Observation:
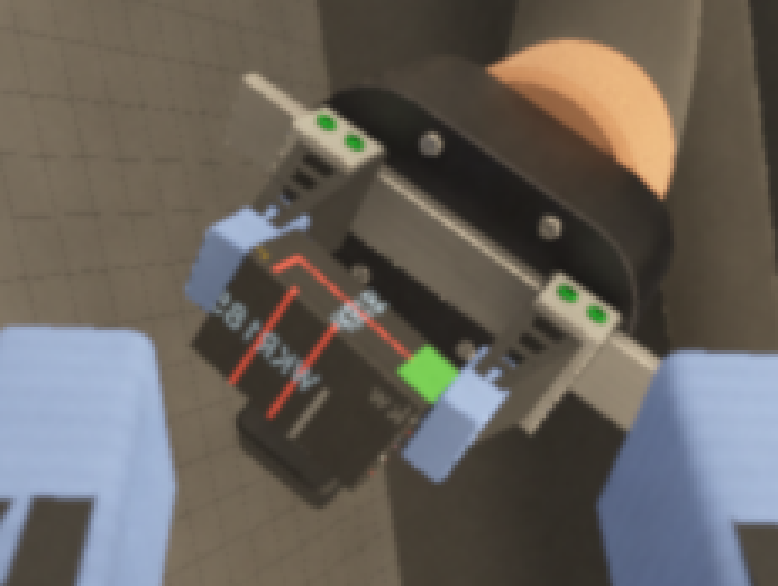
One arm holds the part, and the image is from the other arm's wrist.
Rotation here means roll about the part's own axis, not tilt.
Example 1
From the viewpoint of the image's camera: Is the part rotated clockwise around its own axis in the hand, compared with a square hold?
yes

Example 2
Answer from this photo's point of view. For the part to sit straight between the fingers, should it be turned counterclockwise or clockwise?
counterclockwise
